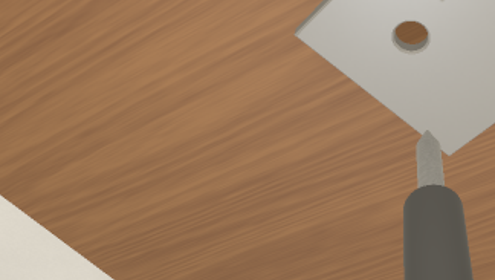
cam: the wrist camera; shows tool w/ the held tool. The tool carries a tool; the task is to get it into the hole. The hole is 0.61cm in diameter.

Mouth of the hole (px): (410, 37)
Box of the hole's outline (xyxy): [394, 22, 427, 52]
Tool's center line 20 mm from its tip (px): (431, 193)
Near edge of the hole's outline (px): (411, 22)
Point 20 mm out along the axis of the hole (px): (404, 107)
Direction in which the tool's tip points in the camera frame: [-0.02, -0.56, 0.83]
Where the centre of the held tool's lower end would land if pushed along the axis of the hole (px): (431, 51)
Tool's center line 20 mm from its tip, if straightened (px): (421, 221)
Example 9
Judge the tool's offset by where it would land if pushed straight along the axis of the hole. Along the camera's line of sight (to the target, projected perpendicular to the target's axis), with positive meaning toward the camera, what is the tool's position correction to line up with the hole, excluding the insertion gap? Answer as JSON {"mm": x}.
{"mm": 2}
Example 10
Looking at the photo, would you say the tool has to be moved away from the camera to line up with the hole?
No
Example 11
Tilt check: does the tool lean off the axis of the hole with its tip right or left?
Left
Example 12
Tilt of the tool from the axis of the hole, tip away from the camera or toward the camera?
Away
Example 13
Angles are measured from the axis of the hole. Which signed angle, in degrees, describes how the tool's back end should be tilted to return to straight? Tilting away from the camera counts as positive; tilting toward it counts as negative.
+15°
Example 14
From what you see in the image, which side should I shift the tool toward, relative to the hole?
The left
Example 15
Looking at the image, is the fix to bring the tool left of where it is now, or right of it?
The fix is to bring it left.
